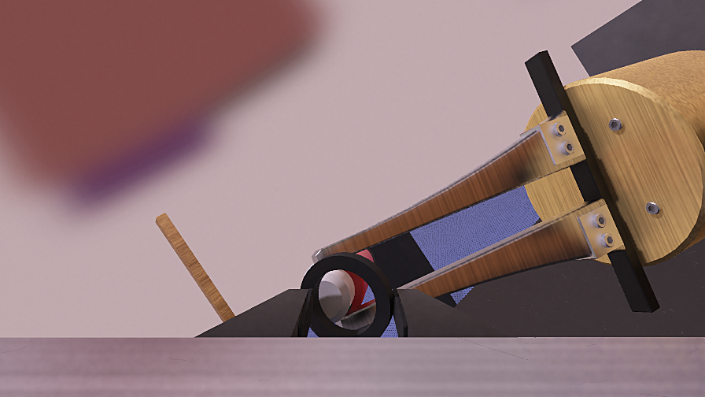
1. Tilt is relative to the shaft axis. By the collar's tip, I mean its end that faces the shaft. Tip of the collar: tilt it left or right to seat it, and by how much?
Left by 15°
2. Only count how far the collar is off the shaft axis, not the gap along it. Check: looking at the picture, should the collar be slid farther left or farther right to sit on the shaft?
Farther left
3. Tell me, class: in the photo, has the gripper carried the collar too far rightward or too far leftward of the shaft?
It has carried it too far rightward.
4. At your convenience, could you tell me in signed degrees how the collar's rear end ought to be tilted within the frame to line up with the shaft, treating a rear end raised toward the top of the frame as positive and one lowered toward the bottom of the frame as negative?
+10°
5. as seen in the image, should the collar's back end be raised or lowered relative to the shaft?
it should be raised.
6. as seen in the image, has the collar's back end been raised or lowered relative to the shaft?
it's been lowered.
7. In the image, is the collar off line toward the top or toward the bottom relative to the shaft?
Toward the top
